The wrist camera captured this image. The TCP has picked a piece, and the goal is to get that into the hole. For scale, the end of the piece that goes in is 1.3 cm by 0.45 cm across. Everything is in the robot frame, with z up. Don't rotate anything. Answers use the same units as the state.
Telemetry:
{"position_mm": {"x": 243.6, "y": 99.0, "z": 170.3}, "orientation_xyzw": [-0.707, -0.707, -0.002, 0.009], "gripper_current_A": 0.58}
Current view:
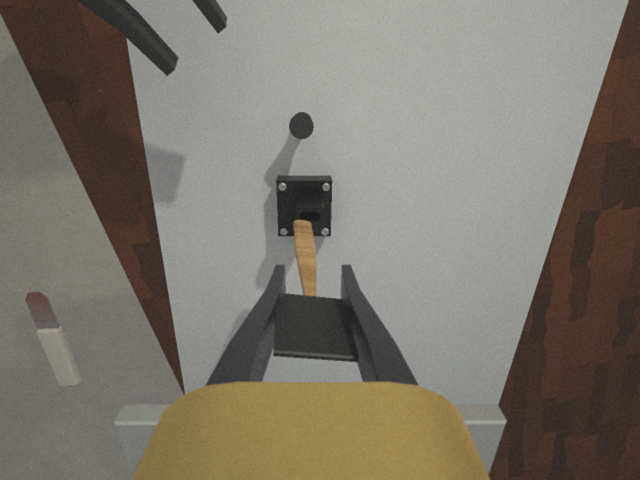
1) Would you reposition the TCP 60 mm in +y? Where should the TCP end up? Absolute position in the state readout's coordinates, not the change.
{"x": 243.6, "y": 159.0, "z": 170.3}
